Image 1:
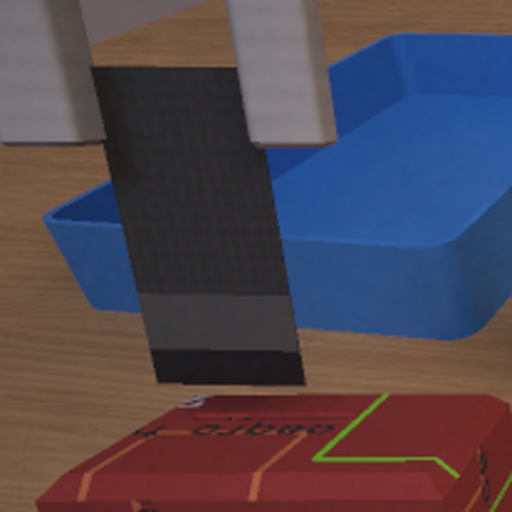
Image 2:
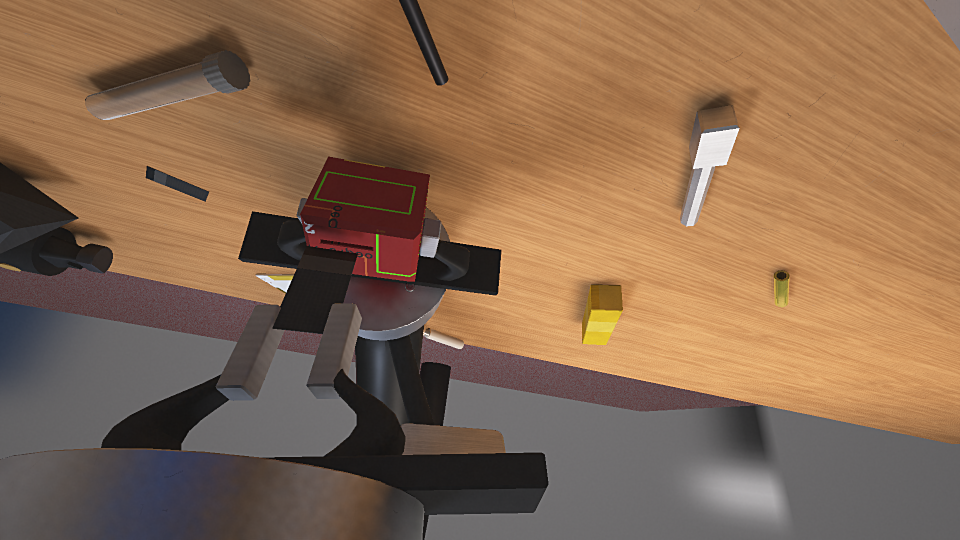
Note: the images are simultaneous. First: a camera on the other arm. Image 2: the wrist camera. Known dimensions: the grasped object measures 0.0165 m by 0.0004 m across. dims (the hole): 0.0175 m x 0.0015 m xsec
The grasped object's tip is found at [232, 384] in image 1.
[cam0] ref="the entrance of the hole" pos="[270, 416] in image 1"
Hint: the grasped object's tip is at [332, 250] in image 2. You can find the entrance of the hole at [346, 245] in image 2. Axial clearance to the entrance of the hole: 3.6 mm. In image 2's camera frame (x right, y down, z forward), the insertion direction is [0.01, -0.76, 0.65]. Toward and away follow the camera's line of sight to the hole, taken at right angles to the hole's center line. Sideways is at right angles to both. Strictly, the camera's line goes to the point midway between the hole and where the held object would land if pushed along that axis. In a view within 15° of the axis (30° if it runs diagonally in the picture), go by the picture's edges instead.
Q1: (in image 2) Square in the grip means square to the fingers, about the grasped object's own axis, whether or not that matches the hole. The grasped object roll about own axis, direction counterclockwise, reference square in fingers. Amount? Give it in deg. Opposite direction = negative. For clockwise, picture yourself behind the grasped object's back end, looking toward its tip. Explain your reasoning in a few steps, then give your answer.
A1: Across its tip, its midline runs from [307, 246] to [357, 253]
Square in the fingers, that would run from [308, 250] to [356, 249]
So it's rolled about 14° clockwise
Answer: -14

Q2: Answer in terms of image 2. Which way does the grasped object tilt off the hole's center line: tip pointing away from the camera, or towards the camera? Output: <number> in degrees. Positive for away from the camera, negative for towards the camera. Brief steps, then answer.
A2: Tip at [332, 250]
30 mm back along its center line: [305, 324]
If it were straight, that would be at [304, 326]
The difference has a component of 2.2 px towards the camera
At about 1.75 px/mm, that's 2.2 / 1.75 = 1.3 mm
Its back end leans asin(1.3 / 30) = 2° that way, so its tip points away from the camera
Answer: 2

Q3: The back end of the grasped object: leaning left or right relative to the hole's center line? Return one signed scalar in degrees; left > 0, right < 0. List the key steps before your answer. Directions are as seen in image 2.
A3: Tip at [332, 250]
30 mm back along its center line: [305, 324]
If it were straight, that would be at [304, 326]
The difference has a component of 0.3 px right
At about 3.83 px/mm, that's 0.3 / 3.83 = 0.1 mm
Its back end leans asin(0.1 / 30) = 0° that way
Answer: 0

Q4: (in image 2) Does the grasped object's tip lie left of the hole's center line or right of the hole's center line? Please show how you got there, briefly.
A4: Tip at [332, 250], hole at [346, 245]
Gap along the axis ≈ 3.6 mm
Pushed straight in, it lands at [335, 242]
Its miss has a component of 11.4 px left
Scale that way ≈ 3.11 px/mm
Offset = 11.4 / 3.11 = 3.7 mm
Answer: Left
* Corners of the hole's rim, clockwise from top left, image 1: [188, 419], [195, 414], [350, 413], [345, 418]
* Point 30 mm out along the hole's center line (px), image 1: [205, 131]
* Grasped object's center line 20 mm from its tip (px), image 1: [194, 197]
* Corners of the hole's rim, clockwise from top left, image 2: [319, 239], [372, 247], [372, 250], [320, 242]
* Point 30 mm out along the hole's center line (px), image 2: [321, 318]
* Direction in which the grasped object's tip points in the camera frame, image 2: [-0.01, -0.74, 0.68]
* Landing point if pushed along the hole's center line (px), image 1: [239, 415]
